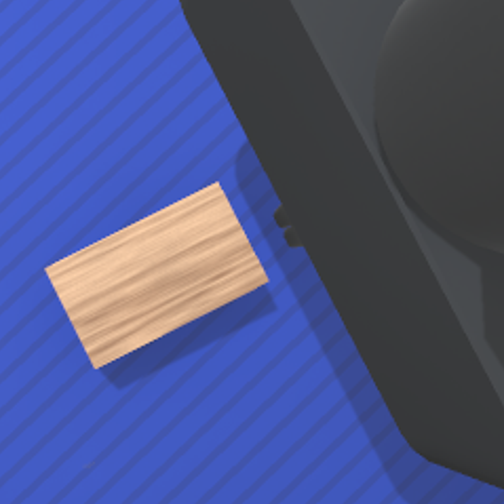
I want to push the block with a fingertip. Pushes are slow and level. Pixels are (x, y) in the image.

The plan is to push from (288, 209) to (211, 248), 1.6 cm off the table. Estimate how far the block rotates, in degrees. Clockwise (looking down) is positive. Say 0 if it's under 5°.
0
